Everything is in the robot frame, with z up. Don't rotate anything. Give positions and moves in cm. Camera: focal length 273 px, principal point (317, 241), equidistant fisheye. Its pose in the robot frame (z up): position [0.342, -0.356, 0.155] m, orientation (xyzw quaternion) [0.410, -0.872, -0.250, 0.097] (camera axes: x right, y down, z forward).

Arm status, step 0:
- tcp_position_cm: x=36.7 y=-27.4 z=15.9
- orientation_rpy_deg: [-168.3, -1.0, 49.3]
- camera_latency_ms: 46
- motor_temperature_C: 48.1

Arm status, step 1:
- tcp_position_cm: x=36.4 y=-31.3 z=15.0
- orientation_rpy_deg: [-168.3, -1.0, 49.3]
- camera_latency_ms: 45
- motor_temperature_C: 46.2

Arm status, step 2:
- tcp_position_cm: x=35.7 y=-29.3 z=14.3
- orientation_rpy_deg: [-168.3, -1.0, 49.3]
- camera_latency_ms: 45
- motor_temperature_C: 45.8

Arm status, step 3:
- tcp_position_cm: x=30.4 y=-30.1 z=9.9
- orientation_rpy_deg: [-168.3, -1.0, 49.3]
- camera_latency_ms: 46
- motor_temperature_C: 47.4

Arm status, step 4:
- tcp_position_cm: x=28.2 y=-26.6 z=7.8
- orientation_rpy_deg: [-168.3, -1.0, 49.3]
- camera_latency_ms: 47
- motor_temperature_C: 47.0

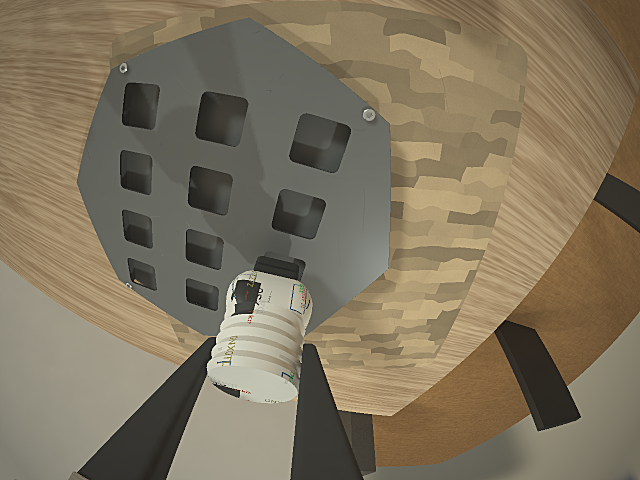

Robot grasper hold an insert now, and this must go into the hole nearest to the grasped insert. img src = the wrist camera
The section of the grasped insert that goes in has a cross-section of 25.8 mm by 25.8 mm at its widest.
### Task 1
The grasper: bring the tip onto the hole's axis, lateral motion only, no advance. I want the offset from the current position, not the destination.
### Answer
x=-0.6 y=0.2 z=0.0
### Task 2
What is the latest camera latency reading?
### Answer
47 ms
